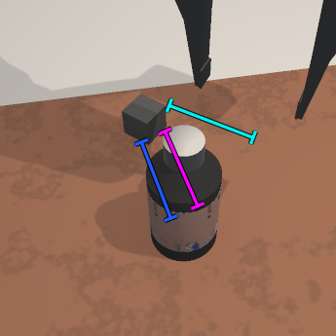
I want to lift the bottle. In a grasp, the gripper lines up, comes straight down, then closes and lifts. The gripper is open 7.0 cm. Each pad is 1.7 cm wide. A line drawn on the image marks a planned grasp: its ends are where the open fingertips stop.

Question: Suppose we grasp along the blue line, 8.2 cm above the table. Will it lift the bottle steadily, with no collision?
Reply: No
